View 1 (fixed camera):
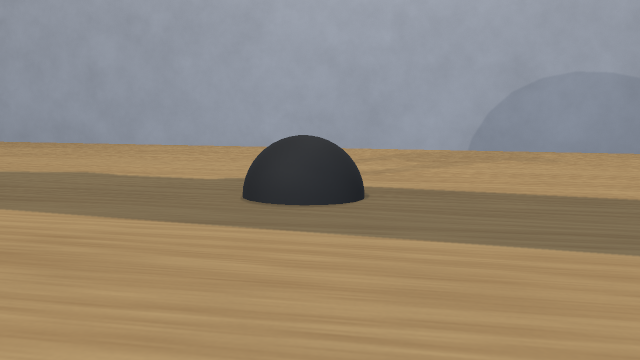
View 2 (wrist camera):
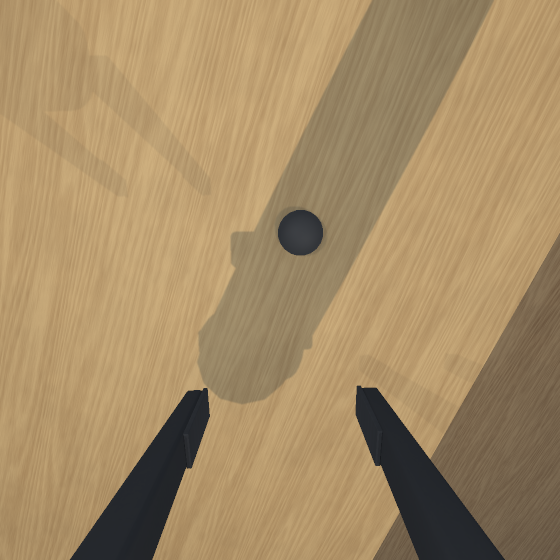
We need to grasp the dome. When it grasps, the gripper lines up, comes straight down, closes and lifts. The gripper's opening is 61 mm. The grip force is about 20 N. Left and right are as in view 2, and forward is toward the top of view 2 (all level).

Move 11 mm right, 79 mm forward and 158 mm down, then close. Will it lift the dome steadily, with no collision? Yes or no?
No

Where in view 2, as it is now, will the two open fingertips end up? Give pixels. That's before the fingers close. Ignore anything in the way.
[258, 213] and [325, 212]

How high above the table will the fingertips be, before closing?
14 mm
